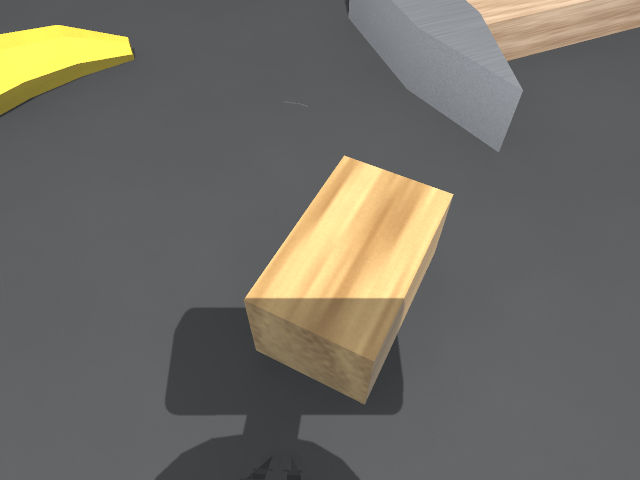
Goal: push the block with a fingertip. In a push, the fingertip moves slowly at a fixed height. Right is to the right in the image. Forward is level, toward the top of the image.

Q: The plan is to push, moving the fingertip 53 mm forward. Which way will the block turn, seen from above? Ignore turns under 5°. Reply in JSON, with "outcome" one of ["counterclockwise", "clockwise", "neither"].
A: {"outcome": "clockwise"}

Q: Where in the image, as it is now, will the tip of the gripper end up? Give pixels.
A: [292, 291]

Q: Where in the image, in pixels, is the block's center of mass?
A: [353, 272]
